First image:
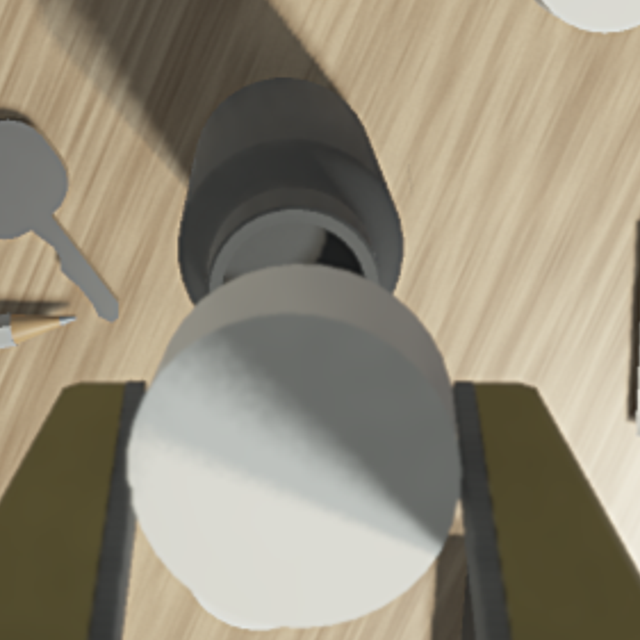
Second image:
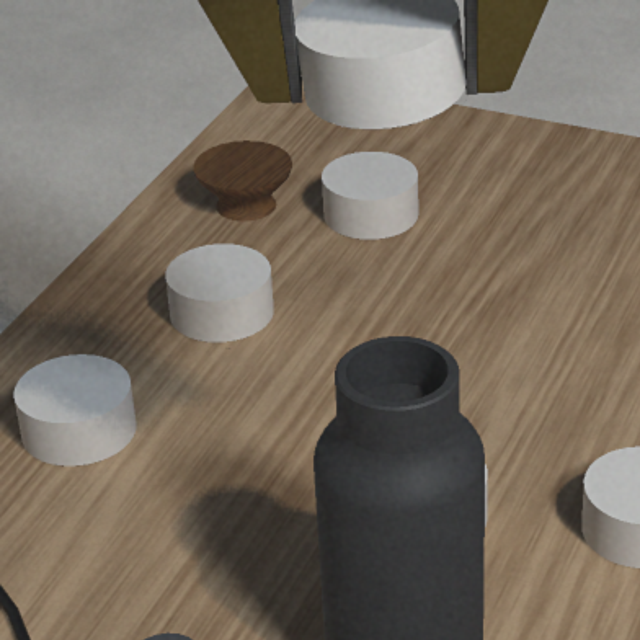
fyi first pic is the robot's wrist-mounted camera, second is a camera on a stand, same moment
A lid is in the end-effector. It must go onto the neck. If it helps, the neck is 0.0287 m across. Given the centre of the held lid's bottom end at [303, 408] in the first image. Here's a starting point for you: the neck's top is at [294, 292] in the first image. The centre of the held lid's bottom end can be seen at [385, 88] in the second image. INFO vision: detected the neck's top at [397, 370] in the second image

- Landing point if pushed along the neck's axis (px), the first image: [290, 245]
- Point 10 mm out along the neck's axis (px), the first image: [296, 312]
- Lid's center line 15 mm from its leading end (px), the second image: [377, 24]
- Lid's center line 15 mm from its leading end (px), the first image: [294, 467]
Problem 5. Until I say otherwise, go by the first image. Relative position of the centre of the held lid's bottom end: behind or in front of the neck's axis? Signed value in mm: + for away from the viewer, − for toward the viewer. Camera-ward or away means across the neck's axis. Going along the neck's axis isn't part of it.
-8
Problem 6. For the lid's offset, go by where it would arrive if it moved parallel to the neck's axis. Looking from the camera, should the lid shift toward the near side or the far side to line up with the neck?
Far side
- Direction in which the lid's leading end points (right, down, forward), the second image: [0.07, 0.78, 0.62]
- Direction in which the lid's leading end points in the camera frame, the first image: [0.06, -0.15, 0.99]
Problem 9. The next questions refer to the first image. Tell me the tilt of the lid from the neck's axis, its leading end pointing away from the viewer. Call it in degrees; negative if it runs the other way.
-1
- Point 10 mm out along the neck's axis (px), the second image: [396, 335]
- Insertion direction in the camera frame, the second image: [-0.02, 0.80, 0.60]
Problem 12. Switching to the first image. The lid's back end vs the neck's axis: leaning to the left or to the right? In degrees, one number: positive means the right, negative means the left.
-5
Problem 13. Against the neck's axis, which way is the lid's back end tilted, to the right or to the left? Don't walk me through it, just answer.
Left
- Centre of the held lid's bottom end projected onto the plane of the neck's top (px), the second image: [393, 350]
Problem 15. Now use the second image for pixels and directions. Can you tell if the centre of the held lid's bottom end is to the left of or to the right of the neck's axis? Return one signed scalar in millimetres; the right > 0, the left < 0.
-1
